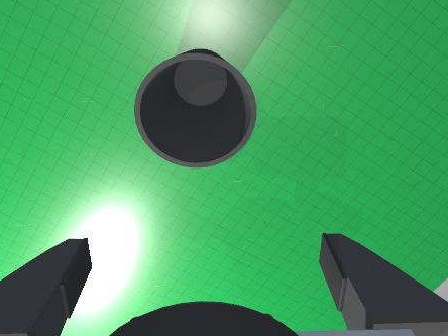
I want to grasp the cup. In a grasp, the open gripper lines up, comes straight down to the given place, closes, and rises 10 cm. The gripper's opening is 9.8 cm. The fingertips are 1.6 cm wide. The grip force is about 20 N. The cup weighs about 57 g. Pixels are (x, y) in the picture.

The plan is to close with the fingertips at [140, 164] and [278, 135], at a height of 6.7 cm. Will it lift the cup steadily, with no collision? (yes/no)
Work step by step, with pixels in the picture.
Way in: clear.
The fingers overlap it by 1.7 cm from their tips.
They meet a corner or a slope.
That's too steep for friction to hold.
Answer: no
